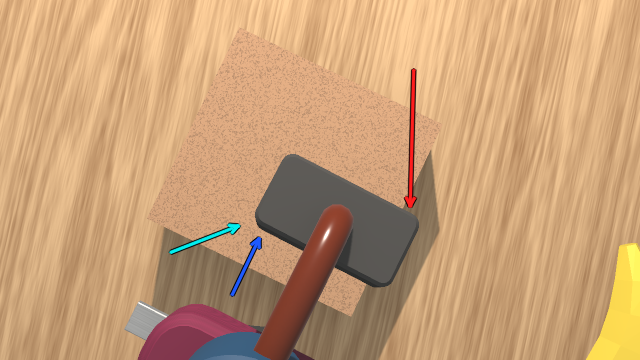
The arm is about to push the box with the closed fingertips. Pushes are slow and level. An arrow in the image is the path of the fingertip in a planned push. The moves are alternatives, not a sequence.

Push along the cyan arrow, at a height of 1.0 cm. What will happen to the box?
It slides along with almost no turn.

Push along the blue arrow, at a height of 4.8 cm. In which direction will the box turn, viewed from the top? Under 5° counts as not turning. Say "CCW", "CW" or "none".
none
